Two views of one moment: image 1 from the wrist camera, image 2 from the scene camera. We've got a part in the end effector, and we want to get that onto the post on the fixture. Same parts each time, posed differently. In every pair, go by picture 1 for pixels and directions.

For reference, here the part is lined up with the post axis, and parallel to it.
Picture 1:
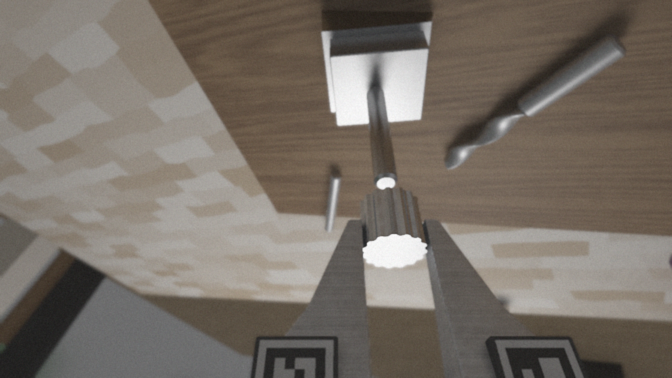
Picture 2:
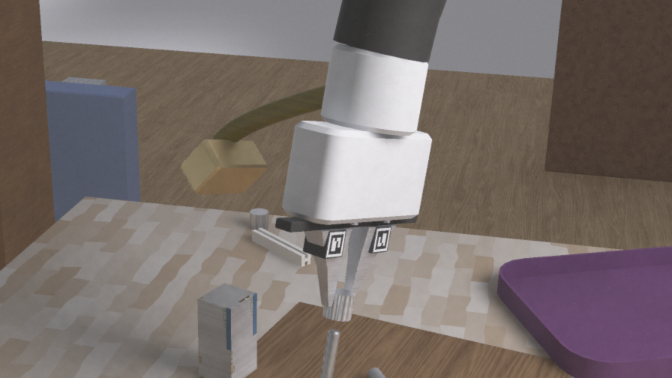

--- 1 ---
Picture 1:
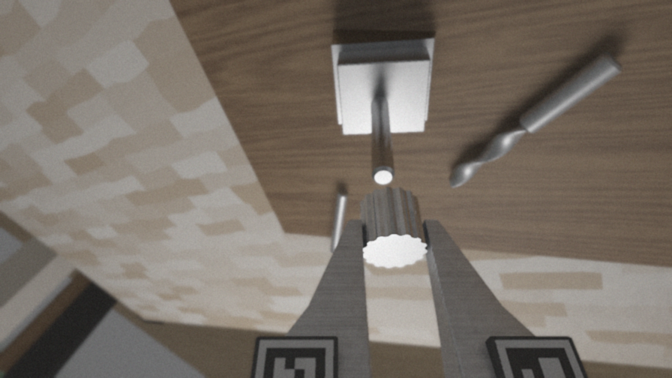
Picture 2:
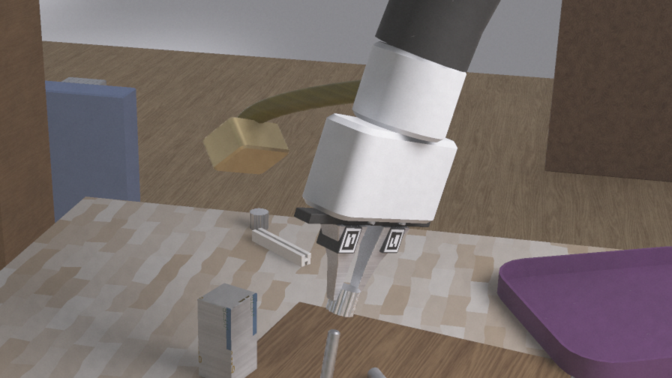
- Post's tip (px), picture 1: (383, 177)

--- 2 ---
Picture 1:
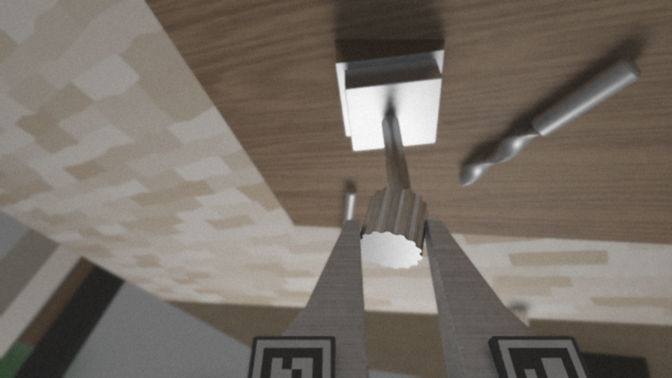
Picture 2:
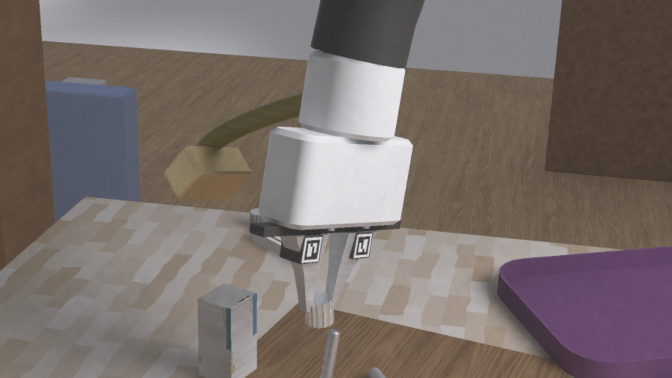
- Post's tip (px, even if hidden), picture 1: (404, 216)

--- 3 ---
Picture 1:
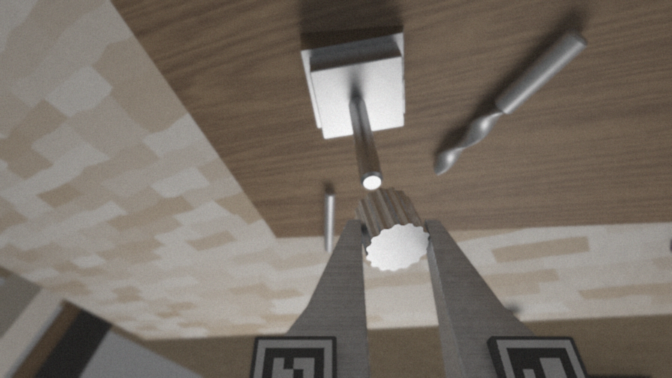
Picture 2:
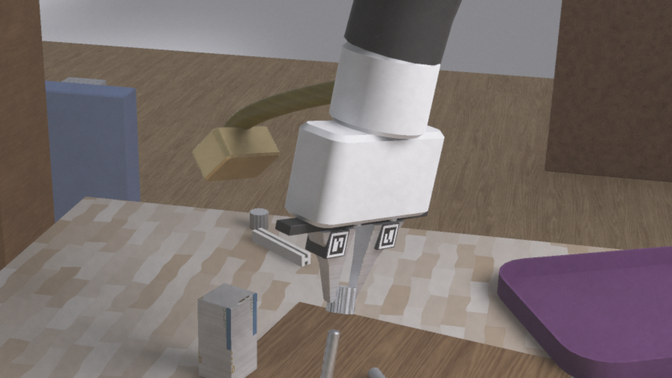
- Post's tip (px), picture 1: (372, 182)
